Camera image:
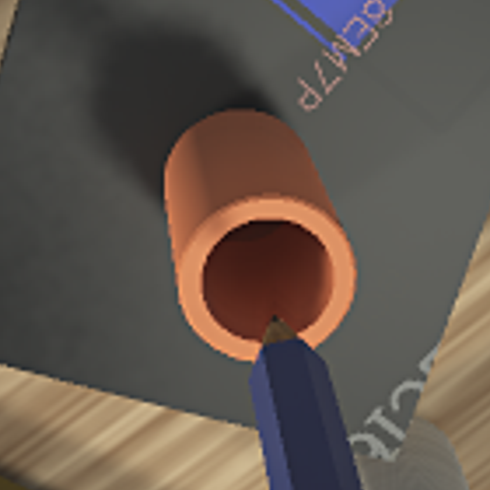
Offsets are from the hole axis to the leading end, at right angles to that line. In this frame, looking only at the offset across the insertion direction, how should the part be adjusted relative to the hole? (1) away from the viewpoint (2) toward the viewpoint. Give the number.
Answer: 1
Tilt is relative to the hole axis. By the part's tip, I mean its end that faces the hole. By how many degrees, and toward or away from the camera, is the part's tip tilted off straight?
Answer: 2.7 degrees, toward the camera.
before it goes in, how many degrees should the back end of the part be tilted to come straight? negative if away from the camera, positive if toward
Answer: +2.7°
